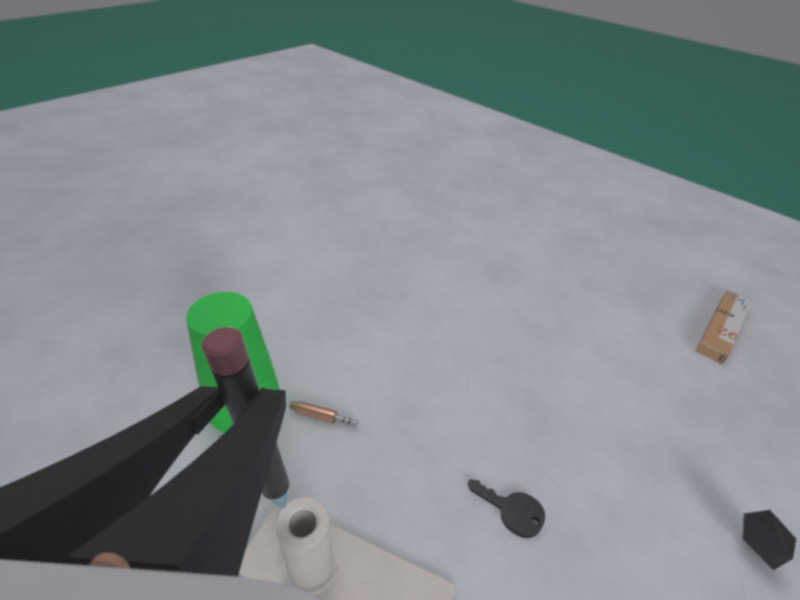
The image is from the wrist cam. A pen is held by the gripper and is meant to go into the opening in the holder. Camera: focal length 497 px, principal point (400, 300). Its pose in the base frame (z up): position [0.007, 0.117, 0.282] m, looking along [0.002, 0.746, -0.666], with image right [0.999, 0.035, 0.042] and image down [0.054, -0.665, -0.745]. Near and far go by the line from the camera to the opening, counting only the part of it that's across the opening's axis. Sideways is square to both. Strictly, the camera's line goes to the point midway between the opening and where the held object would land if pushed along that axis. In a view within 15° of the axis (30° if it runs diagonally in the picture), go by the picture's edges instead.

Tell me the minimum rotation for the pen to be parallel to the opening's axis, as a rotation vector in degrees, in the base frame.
[0, 3, 0]
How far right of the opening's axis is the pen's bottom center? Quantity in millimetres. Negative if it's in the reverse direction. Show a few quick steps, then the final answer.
Bottom at (284, 510), opening at (302, 521)
Gap along the axis ≈ 4.6 mm
Pushed straight in, it lands at (285, 516)
Its miss has a component of 15.1 px left
Scale that way ≈ 2.6 px/mm
Offset = 15.1 / 2.6 = 5.8 mm
Answer: -5.8
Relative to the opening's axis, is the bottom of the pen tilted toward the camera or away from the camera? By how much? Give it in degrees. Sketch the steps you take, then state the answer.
If it were straight, the pen would be seen about 27° from end-on
It's seen about 28° from end-on
Its upper end leans 28 - 27 = 1° away from the camera, so its bottom points toward the camera
Answer: 1° toward
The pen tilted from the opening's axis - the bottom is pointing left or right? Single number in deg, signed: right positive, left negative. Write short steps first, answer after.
Bottom at (284, 510)
50 mm back along its center line: (258, 440)
If it were straight, that would be at (267, 441)
The difference has a component of 8.6 px left
At about 3.17 px/mm, that's 8.6 / 3.17 = 2.7 mm
Its upper end leans asin(2.7 / 50) = 3° that way, so its bottom points right
Answer: +3
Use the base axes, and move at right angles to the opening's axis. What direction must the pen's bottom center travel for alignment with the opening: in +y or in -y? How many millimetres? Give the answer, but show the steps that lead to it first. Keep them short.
Move right ≈ 5.8 mm, along [0.92, 0.39, 0.00]
Move away from the camera ≈ -4.6 mm, along [-0.39, 0.92, 0.00]
y: 5.8 × 0.39 + -4.6 × 0.92 = -2.0 mm
Answer: 2.0 mm -y
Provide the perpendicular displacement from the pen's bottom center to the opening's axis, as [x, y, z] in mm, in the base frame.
[7.1, -2.0, 0.0]
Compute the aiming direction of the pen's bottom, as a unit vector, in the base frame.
[0.06, 0.00, -1.00]
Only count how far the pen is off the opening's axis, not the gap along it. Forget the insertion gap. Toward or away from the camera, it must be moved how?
Toward the camera
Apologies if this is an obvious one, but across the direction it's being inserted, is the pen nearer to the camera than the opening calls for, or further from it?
further
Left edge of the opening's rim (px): (288, 526)
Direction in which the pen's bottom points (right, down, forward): [0.02, 0.75, 0.66]
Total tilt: 3°
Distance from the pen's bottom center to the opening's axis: 7.4 mm
